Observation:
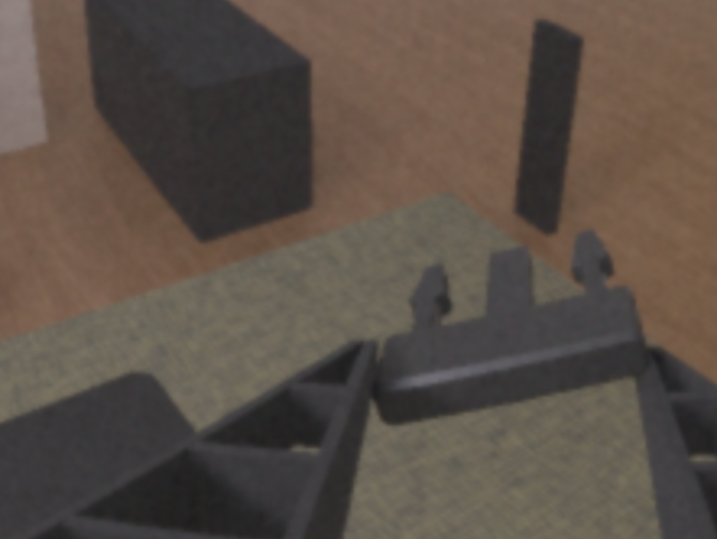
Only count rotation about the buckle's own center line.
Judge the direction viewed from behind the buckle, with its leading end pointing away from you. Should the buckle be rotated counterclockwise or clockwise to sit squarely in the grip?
clockwise
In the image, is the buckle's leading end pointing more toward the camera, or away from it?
away
